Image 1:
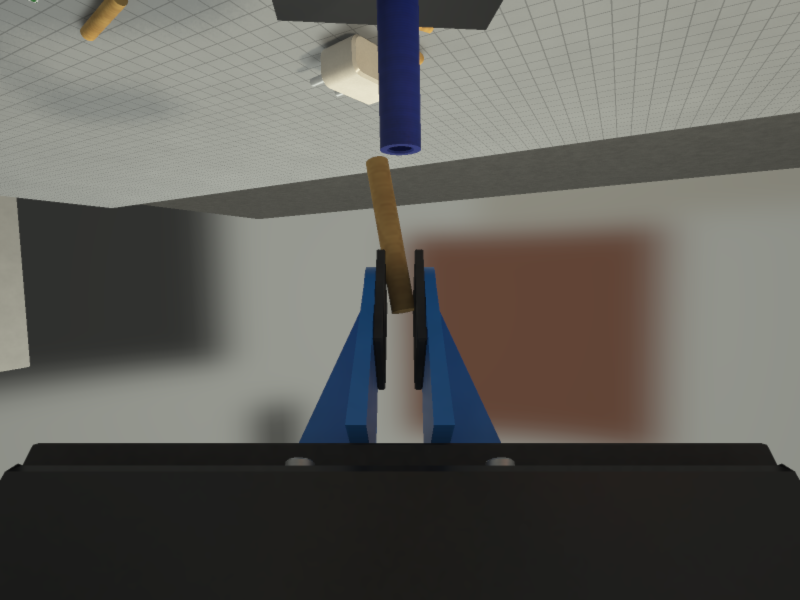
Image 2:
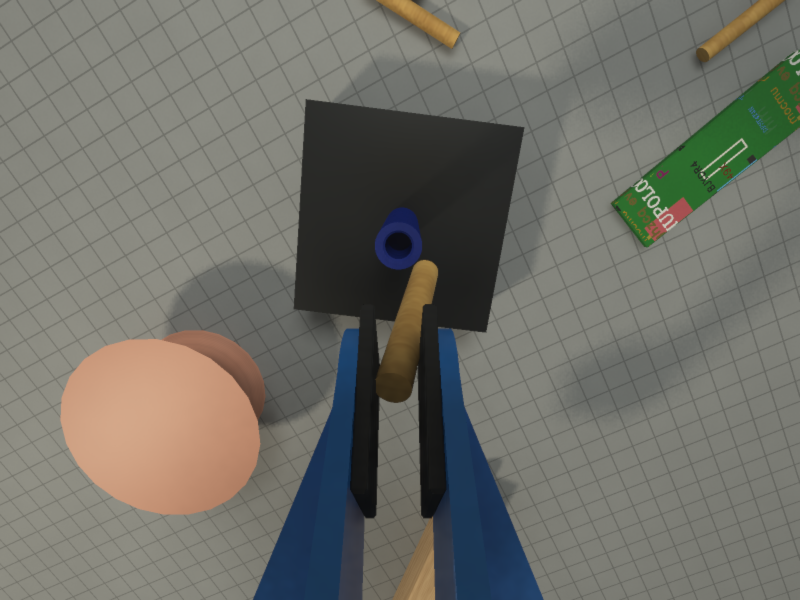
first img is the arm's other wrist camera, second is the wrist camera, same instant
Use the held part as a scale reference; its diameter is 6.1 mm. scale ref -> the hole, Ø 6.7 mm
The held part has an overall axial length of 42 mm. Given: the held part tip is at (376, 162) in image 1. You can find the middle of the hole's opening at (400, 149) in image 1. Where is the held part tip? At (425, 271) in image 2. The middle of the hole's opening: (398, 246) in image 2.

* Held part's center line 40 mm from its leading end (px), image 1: (402, 305)
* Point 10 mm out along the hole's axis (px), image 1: (401, 185)
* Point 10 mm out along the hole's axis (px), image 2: (397, 252)
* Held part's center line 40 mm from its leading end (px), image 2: (394, 381)
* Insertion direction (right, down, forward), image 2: [0.02, -0.27, 0.96]
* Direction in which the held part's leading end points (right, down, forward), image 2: [0.17, -0.49, 0.85]
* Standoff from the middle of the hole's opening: 5 mm
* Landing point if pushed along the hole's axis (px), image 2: (424, 268)
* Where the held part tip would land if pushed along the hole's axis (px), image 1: (376, 144)

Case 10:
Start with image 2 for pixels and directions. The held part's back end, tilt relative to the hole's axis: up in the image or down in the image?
Down

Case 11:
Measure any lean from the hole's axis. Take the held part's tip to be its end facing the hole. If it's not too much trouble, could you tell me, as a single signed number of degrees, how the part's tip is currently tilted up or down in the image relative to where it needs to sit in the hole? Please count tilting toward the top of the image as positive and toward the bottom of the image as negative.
+14°

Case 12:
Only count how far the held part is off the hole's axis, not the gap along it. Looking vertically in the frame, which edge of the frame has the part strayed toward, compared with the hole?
The bottom edge

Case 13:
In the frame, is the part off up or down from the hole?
down

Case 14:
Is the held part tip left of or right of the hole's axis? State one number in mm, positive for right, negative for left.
7

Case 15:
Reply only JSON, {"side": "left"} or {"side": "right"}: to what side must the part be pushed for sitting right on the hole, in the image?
{"side": "left"}

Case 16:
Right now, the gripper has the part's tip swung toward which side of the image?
Right

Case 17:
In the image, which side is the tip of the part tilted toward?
Right

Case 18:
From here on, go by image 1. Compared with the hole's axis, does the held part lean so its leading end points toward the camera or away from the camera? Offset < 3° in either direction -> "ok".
Away

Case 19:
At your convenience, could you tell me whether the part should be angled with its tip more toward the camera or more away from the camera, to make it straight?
Toward
